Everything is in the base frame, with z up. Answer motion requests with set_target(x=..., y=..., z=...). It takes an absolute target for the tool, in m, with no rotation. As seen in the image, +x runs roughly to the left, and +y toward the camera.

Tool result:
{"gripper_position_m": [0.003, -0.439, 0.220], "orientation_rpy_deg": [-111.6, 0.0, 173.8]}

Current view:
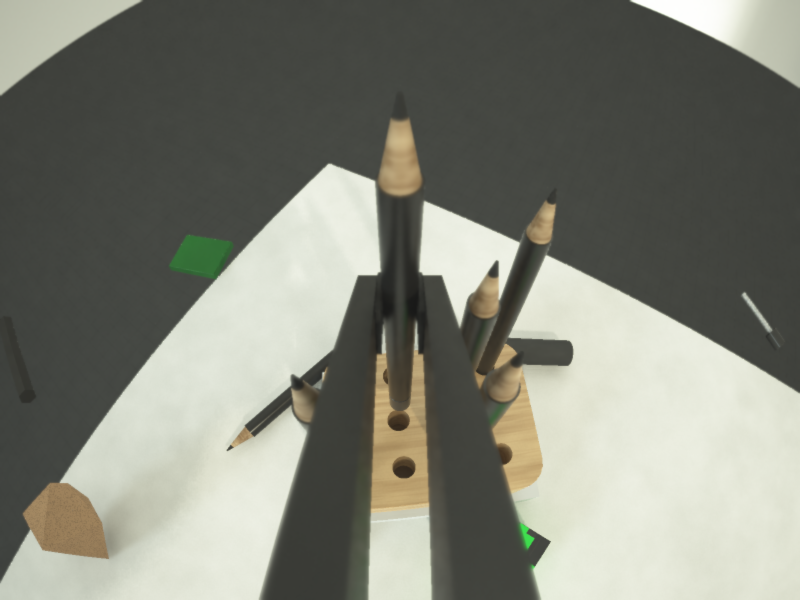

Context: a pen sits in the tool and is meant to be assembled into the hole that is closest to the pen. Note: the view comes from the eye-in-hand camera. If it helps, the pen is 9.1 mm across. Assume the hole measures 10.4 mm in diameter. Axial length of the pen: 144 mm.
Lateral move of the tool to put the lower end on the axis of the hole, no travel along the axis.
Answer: set_target(x=0.004, y=-0.435, z=0.220)
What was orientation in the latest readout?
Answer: [-111.6, 0.0, 173.8]
